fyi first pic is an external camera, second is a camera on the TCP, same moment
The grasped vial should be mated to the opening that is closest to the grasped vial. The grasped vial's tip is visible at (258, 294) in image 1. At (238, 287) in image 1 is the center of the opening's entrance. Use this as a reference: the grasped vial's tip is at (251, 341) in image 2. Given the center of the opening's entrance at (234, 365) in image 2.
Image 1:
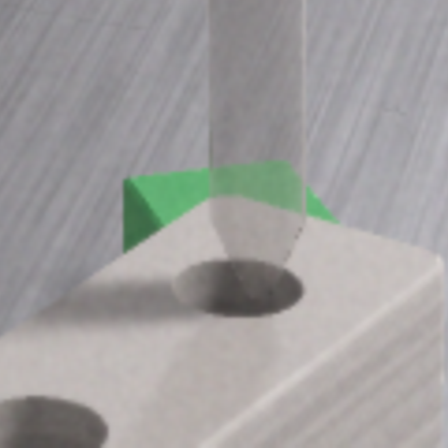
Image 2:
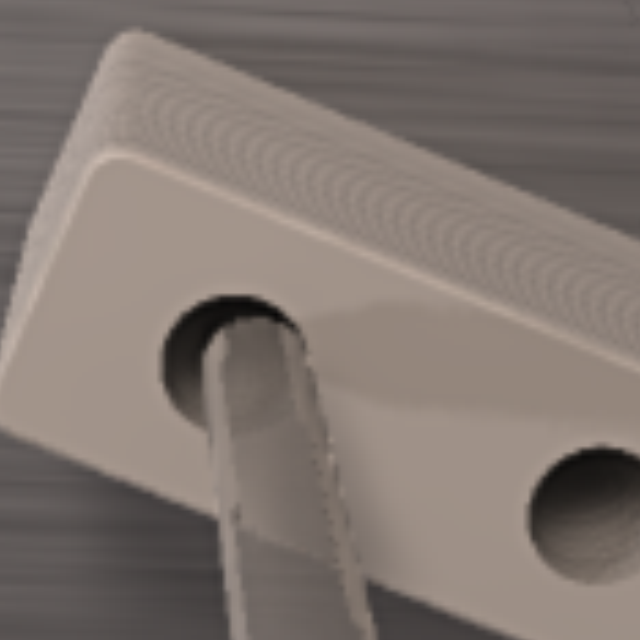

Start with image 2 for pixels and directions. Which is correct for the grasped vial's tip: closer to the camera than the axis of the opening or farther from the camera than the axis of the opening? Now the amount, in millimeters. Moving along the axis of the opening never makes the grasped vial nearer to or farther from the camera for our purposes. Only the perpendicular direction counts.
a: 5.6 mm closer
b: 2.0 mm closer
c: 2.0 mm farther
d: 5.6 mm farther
b
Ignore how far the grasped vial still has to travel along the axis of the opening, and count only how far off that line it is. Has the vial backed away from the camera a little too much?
No
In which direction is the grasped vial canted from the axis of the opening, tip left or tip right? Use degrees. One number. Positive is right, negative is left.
-2.2
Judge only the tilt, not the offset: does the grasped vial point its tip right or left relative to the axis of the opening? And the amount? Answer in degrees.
left, 2.2 deg
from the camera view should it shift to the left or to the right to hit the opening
to the left
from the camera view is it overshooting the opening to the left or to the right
to the right
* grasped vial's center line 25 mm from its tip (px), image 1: (256, 36)
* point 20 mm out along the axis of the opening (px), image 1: (236, 80)
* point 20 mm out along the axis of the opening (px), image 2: (236, 450)
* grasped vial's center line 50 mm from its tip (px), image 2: (293, 583)
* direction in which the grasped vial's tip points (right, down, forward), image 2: [-0.07, -0.20, 0.98]
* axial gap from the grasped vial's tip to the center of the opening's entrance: 0.2 mm
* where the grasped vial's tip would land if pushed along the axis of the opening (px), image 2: (251, 340)
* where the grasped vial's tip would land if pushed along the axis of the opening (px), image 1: (258, 296)
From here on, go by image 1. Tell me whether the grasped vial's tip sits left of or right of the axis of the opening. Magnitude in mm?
right, 1.8 mm
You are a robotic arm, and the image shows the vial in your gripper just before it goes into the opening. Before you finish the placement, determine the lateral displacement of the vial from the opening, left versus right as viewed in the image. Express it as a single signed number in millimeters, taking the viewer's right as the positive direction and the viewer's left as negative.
+1.8 mm
